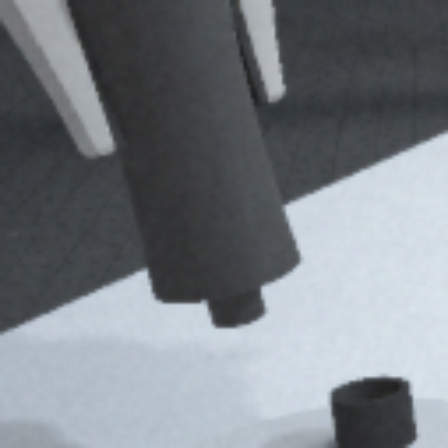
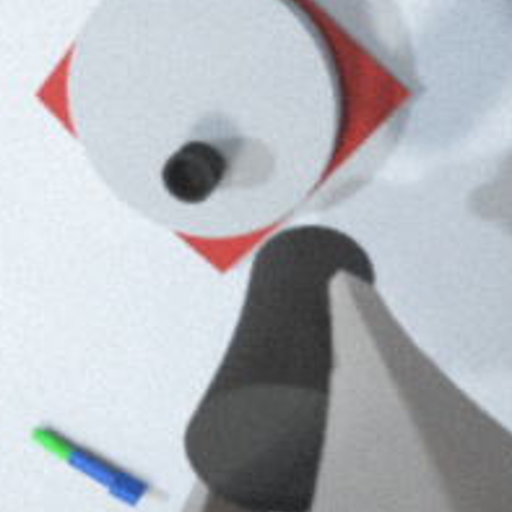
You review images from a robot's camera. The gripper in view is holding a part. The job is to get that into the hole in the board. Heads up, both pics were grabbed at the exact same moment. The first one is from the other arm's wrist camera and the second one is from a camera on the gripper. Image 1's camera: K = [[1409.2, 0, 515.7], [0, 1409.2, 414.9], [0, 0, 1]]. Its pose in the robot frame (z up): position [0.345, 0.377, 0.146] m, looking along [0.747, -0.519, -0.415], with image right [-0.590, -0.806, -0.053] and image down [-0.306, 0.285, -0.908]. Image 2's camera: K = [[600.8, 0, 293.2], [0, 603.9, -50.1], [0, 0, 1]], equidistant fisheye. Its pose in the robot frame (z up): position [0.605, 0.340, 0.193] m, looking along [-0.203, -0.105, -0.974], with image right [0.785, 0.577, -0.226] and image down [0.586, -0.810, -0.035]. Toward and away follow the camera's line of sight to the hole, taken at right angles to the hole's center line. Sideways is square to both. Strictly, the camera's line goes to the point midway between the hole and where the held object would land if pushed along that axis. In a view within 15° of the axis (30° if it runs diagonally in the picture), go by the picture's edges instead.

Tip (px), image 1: (239, 318)
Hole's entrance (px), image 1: (369, 390)
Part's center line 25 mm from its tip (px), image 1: (209, 214)
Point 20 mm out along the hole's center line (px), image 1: (356, 297)
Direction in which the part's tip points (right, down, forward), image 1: [0.19, 0.90, 0.40]
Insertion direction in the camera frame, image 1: [0.10, 0.93, 0.34]
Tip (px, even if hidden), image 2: (314, 264)
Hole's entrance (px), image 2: (187, 179)
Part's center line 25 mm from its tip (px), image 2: (308, 305)
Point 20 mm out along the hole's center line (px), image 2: (164, 205)
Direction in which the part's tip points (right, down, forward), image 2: [0.10, 0.07, 0.99]
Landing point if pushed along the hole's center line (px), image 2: (318, 248)
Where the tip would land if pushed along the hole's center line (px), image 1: (246, 357)

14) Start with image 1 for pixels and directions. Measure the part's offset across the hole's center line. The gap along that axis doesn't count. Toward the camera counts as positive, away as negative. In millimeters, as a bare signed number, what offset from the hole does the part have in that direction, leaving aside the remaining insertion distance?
-37.1

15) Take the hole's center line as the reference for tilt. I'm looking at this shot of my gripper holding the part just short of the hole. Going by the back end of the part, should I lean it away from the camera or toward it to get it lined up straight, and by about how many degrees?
Away from the camera, 3°

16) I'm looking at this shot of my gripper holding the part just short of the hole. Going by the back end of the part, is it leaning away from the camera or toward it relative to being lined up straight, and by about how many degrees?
Toward the camera, 3°

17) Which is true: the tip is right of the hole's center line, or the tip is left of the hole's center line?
Left

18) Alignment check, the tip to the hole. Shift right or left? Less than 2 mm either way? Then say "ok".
Right

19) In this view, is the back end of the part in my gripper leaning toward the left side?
Yes
